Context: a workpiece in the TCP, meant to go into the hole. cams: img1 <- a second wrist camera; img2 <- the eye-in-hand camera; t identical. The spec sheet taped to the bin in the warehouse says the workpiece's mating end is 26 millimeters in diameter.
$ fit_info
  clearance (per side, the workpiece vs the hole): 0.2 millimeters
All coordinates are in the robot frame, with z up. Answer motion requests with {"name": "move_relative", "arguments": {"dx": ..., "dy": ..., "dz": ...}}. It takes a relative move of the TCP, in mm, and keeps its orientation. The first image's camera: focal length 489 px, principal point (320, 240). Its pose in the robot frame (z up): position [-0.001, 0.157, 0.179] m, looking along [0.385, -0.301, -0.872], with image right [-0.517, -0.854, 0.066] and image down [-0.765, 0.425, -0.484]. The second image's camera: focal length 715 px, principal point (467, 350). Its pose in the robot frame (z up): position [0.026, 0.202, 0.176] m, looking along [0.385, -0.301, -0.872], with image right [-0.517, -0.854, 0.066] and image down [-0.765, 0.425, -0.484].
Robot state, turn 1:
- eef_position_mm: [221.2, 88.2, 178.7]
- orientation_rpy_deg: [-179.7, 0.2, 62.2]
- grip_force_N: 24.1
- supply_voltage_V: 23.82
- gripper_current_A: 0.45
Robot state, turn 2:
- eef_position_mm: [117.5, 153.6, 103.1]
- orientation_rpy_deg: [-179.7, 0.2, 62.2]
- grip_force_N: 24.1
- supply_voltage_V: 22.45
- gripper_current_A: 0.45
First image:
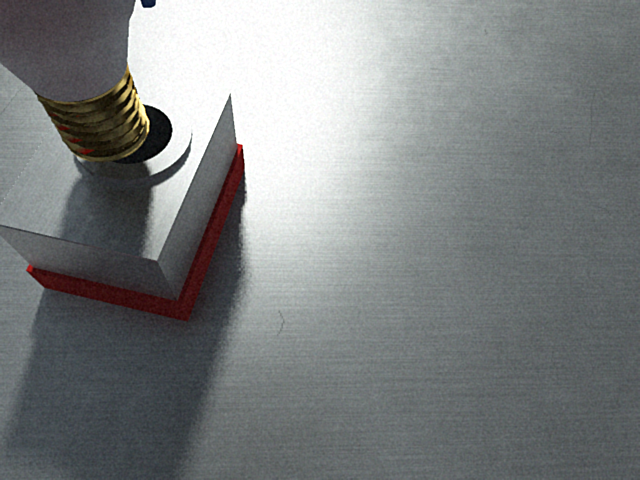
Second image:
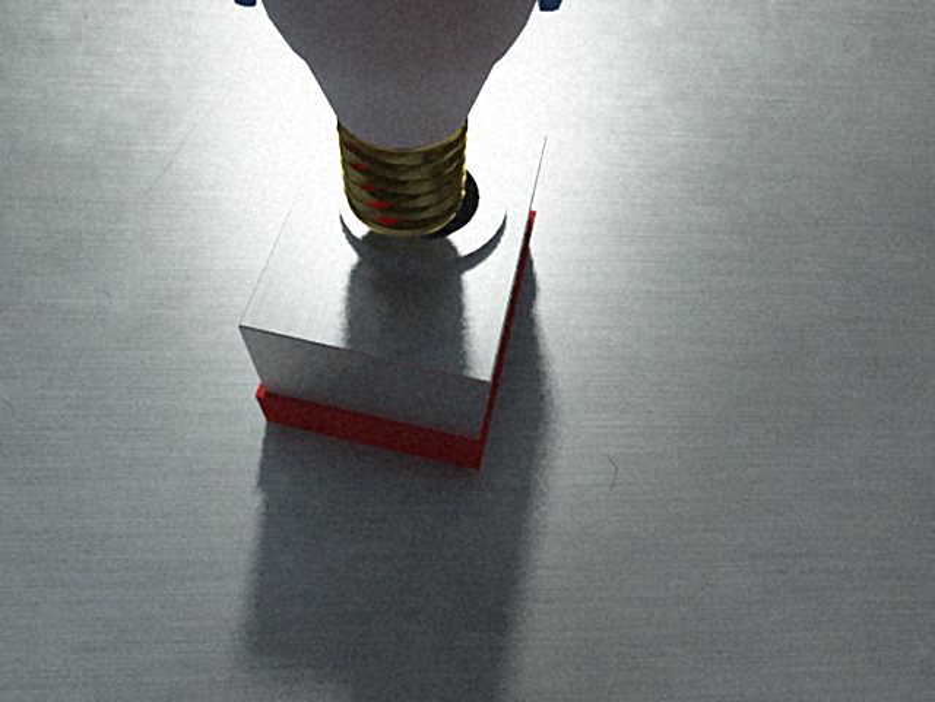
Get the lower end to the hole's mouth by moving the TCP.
{"name": "move_relative", "arguments": {"dx": 4.5, "dy": -7.4, "dz": -8.7}}
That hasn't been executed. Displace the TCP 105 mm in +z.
{"name": "move_relative", "arguments": {"dx": 0.0, "dy": 0.0, "dz": 105.0}}
